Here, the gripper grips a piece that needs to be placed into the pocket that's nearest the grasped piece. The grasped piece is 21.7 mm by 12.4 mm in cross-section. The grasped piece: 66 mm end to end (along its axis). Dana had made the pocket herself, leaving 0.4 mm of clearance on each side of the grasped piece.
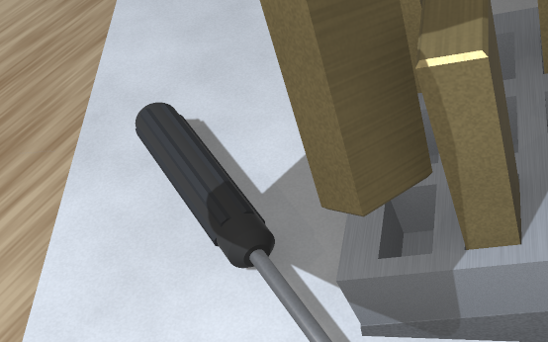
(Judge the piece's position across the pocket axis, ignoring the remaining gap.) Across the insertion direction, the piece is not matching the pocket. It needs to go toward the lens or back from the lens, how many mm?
Back from the lens, 7.9 mm.
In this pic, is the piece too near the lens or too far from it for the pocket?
Too near
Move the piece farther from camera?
Yes
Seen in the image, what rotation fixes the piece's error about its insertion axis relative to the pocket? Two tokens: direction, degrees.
anticlockwise 32.2
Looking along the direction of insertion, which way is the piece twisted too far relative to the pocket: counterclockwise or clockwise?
clockwise
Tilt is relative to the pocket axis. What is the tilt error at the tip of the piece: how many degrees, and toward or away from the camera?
20.5° toward the camera
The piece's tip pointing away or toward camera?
toward
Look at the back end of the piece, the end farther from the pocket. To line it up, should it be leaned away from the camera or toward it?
Toward it
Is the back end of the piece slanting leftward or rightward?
It slants rightward.
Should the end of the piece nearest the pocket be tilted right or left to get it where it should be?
right
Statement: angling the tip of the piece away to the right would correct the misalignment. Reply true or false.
true
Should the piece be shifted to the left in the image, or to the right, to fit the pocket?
It should be shifted to the right.
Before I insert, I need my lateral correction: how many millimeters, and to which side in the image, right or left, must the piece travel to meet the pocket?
3.9 mm, right
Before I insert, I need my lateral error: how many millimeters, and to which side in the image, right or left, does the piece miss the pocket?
3.9 mm, left
